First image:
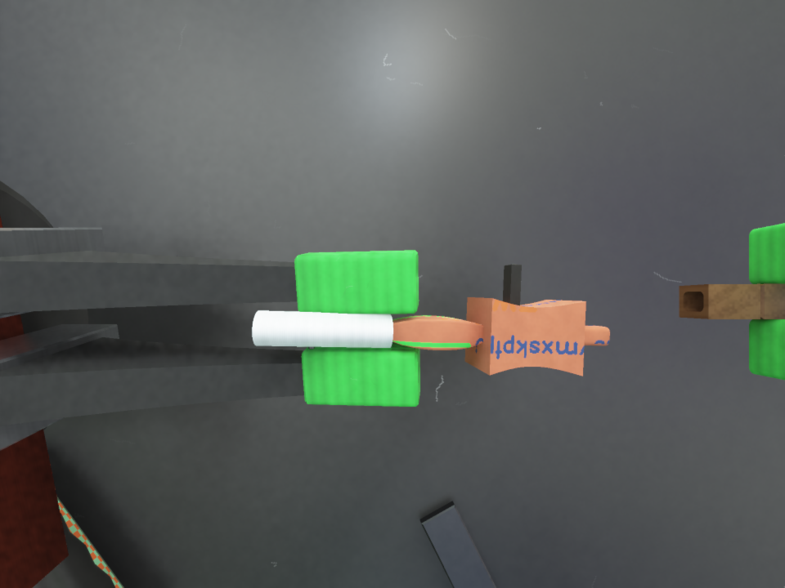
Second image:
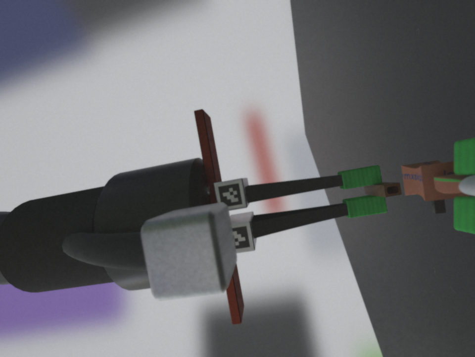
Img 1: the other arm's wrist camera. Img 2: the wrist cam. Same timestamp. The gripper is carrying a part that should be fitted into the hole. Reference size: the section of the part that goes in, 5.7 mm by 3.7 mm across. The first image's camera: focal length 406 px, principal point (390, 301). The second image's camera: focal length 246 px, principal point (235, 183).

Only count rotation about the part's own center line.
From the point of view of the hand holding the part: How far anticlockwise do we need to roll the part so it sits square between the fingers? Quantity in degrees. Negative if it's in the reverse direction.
-9

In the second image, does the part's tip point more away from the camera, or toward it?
Away

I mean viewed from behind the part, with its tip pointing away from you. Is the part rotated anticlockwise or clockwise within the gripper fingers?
Anticlockwise

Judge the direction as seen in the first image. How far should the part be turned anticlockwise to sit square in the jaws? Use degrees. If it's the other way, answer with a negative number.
-9

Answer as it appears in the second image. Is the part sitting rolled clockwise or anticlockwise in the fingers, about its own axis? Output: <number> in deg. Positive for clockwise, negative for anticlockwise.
-9
